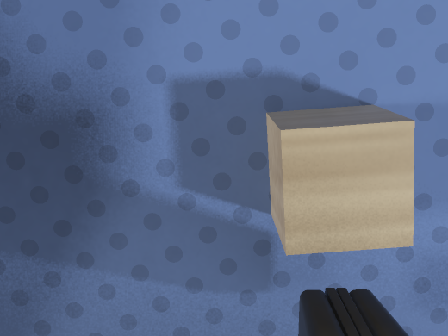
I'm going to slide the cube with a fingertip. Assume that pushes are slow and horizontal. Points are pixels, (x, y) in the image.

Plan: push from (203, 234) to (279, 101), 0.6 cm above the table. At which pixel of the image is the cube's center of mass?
(333, 173)

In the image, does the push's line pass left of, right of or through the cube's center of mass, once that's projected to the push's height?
Left of it

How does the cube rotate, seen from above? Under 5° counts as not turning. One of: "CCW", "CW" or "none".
CW
